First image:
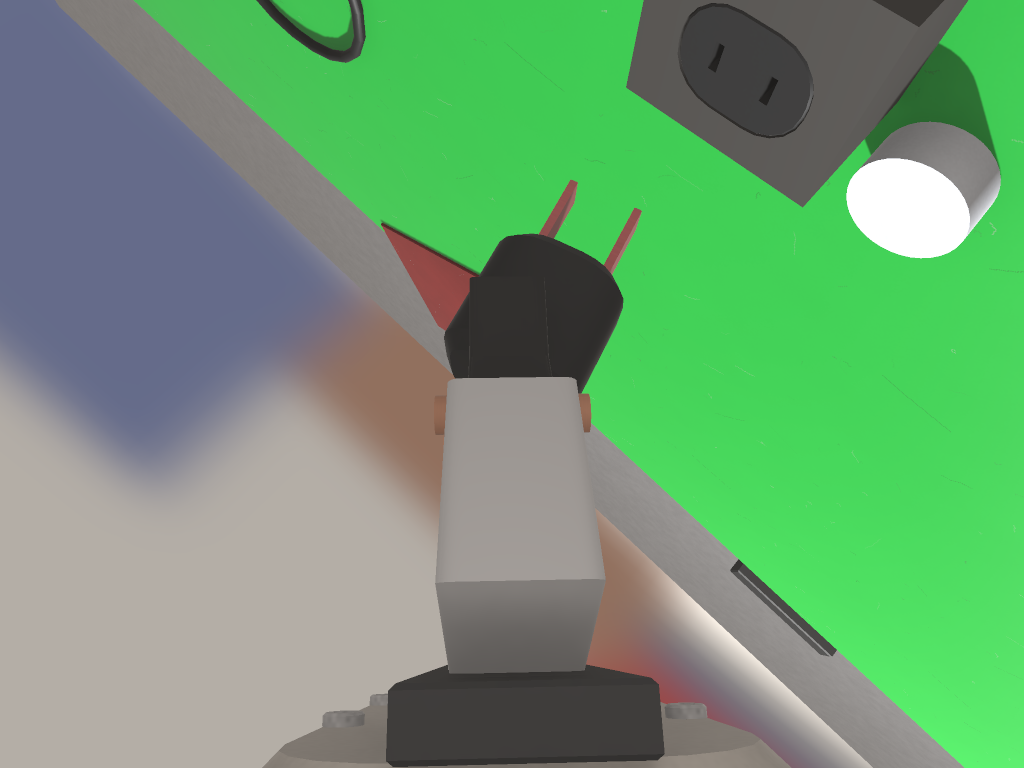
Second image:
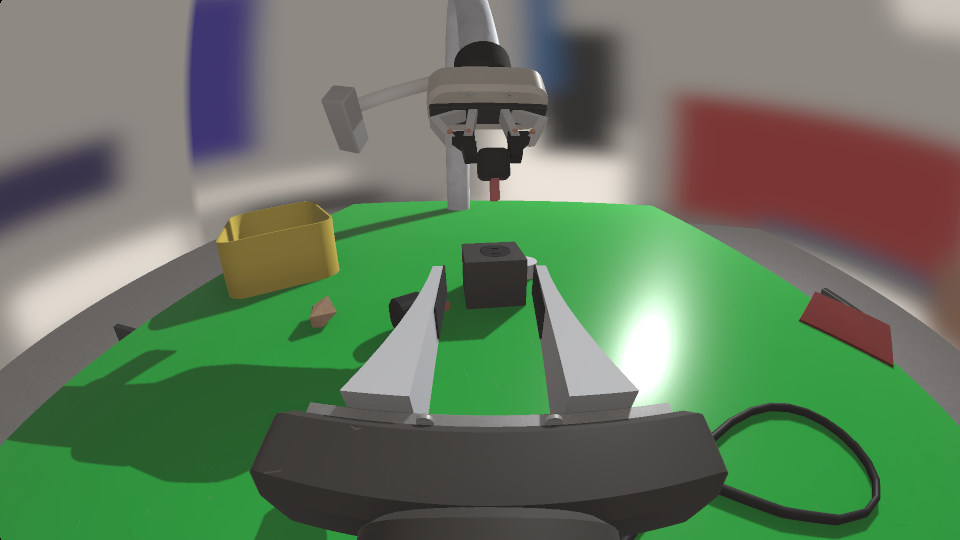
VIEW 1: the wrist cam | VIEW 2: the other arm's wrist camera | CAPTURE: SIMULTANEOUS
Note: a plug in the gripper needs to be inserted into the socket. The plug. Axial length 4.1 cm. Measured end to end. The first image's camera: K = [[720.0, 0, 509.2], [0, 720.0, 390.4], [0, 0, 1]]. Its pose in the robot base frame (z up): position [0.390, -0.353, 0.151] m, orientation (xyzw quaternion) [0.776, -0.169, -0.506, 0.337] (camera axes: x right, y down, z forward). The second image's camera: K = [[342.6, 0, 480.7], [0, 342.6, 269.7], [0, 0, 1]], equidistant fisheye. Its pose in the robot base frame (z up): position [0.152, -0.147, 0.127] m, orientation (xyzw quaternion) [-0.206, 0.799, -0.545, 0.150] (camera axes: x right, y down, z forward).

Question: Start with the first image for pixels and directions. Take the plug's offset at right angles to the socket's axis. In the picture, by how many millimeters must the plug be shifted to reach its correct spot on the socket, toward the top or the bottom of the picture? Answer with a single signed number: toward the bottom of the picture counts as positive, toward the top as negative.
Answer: +0.7 mm
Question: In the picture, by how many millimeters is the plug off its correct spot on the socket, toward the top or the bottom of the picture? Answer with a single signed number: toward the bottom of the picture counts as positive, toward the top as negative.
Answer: -0.7 mm
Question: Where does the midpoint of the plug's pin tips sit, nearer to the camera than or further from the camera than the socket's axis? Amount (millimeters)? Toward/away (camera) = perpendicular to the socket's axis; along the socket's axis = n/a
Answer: Further, 0.3 mm
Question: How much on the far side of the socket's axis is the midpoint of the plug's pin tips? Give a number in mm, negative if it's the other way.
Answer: 0.3
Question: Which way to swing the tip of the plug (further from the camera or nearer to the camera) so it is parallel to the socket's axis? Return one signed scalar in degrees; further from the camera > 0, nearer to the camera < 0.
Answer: -5
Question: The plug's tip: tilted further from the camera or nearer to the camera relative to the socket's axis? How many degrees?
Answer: Further, 5°
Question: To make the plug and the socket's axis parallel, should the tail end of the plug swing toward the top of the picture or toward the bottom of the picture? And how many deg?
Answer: Up, 14°
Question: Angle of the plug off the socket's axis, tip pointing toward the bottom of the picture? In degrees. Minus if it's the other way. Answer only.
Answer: -14
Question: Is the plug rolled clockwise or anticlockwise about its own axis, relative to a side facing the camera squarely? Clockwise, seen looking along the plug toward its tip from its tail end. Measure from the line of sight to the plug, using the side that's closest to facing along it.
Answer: Anticlockwise
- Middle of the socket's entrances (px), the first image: (741, 73)
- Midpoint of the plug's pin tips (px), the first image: (604, 203)
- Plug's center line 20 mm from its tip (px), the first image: (556, 289)
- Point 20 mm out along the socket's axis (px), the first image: (680, 134)
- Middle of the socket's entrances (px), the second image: (495, 250)
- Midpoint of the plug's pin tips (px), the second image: (495, 200)
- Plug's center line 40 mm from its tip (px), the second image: (492, 151)
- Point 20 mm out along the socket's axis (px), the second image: (494, 227)
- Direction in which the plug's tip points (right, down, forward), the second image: [0.04, 0.99, 0.11]
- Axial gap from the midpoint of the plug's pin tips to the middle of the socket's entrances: 42.0 mm
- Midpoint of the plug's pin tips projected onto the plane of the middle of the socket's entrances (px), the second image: (495, 251)
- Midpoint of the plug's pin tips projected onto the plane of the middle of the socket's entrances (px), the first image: (738, 71)
